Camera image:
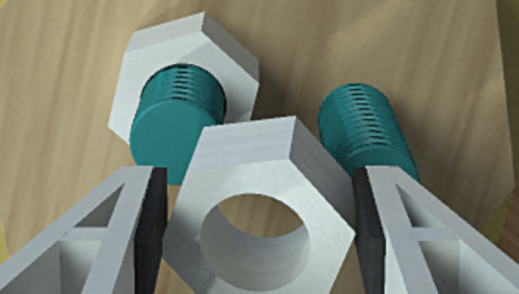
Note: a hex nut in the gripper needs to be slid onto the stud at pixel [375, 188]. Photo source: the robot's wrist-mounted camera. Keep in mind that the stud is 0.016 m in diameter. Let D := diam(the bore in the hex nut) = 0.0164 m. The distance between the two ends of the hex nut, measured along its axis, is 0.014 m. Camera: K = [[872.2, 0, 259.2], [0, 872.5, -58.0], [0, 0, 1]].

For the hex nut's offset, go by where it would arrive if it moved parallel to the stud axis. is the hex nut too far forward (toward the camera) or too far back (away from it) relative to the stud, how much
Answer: too far forward, 6.1 mm

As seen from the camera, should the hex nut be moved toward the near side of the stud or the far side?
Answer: far
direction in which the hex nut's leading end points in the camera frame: [0.12, -0.26, 0.96]
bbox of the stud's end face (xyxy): [333, 149, 418, 227]
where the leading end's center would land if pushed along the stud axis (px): (264, 172)

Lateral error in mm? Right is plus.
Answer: -18.1 mm

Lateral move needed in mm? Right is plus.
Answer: 18.1 mm
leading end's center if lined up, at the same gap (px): (381, 210)
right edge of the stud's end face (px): (418, 182)
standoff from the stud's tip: 7.3 mm
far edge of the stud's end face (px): (381, 227)
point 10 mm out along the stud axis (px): (384, 218)

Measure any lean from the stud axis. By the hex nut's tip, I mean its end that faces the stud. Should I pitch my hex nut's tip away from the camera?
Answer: Yes.

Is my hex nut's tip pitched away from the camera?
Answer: No.
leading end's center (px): (264, 192)
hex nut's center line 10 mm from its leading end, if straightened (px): (265, 224)
